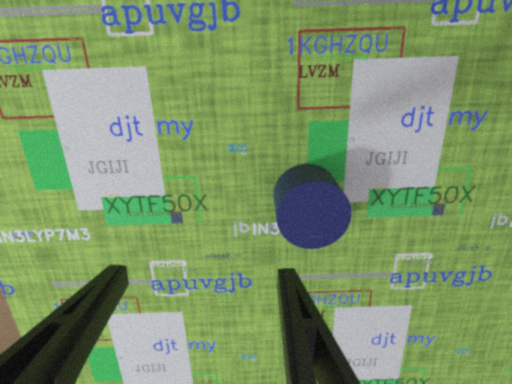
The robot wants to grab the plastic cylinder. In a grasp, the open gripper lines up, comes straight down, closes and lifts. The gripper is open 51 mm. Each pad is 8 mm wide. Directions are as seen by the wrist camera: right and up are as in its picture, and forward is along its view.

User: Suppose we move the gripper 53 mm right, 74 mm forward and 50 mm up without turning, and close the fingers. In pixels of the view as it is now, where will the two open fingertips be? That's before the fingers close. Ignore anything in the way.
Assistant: (271, 153) and (360, 156)

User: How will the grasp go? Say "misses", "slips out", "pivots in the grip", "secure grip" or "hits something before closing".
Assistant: misses

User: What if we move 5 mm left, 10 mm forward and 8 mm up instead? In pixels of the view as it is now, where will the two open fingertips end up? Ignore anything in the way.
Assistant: (126, 245) and (263, 248)

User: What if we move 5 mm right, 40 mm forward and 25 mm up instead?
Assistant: (171, 199) and (281, 201)

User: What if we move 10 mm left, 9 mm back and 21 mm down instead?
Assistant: (85, 350) and (248, 353)
